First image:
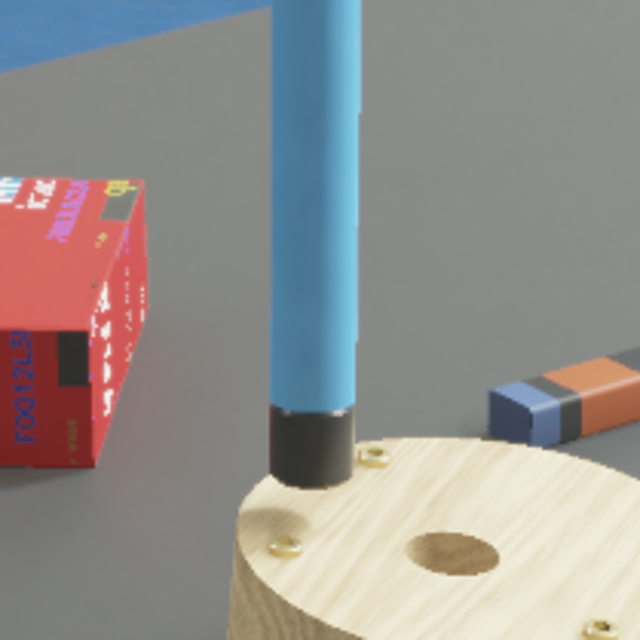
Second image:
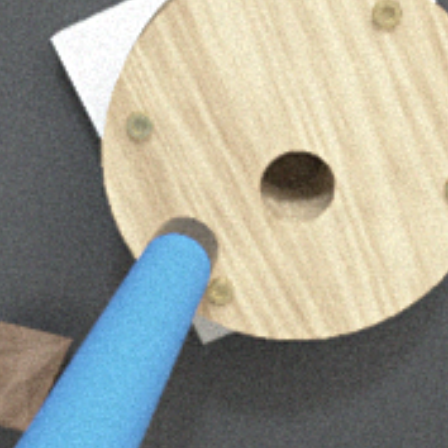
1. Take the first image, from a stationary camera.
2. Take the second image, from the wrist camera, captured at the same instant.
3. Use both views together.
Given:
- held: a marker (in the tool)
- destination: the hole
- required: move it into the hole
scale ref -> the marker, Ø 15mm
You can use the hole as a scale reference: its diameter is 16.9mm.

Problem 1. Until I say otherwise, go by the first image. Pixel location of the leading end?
[311, 477]
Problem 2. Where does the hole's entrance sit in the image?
[452, 553]
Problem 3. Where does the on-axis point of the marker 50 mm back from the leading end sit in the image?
[314, 202]
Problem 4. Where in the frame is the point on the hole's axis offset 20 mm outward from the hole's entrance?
[464, 451]
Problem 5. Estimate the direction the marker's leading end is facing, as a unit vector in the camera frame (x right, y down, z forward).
[0.00, 0.93, 0.37]
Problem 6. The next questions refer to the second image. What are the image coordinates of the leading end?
[185, 248]
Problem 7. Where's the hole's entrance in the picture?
[297, 187]
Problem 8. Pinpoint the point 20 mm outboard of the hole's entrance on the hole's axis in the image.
[305, 212]
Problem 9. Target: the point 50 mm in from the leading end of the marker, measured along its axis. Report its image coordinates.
[141, 332]
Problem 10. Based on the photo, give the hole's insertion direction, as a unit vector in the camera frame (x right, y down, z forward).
[-0.01, -0.28, 0.96]
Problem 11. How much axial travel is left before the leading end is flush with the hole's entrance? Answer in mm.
7.7 mm
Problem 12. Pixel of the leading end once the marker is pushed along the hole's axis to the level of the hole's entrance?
[186, 237]
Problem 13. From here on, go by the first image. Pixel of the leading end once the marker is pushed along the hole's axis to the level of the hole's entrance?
[308, 516]
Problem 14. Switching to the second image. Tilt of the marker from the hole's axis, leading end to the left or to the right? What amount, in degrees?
right, 8°
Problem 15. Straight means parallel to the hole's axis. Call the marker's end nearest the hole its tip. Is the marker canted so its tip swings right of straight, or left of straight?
Right
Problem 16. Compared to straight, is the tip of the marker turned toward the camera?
No
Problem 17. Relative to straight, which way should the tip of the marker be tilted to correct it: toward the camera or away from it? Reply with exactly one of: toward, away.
toward
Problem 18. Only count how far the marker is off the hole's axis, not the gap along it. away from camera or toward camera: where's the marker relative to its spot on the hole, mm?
away from camera, 9.1 mm
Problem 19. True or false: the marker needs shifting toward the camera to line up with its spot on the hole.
True
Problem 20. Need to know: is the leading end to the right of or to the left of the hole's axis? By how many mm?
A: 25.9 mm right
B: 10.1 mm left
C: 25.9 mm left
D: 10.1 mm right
C
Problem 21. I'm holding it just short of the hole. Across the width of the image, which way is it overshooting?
To the left.
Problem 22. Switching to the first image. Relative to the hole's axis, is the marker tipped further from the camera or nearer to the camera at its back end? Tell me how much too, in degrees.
further, 6°
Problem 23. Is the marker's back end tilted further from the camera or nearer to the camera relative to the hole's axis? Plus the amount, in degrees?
further, 6°
